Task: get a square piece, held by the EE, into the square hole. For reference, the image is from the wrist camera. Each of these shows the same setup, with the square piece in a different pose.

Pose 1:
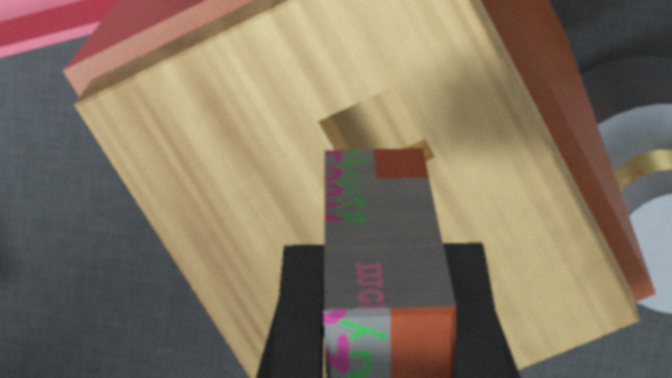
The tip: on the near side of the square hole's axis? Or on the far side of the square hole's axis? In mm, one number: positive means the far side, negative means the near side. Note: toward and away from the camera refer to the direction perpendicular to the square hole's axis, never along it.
-3
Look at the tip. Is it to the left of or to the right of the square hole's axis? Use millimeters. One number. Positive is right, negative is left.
0
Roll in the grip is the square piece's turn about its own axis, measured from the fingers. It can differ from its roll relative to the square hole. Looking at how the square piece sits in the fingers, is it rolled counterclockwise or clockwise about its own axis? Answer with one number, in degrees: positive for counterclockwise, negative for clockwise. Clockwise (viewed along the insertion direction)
0
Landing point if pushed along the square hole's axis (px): (379, 124)
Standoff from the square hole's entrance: 21 mm

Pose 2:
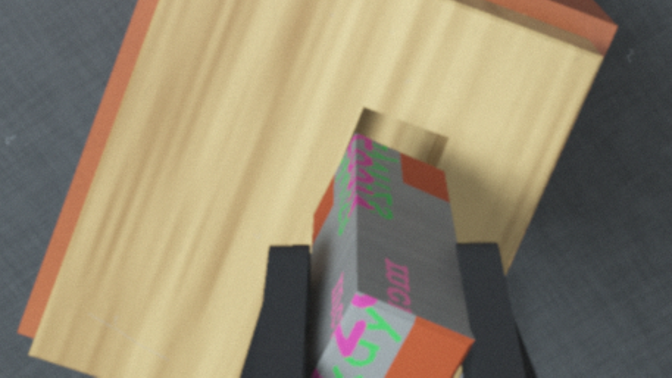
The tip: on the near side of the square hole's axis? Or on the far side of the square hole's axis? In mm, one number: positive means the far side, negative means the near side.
-1
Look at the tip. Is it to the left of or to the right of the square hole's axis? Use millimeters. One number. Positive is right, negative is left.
-2
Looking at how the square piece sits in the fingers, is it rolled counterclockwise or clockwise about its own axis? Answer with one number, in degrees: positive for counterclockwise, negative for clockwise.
-26
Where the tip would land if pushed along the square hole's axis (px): (375, 156)
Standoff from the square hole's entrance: 12 mm
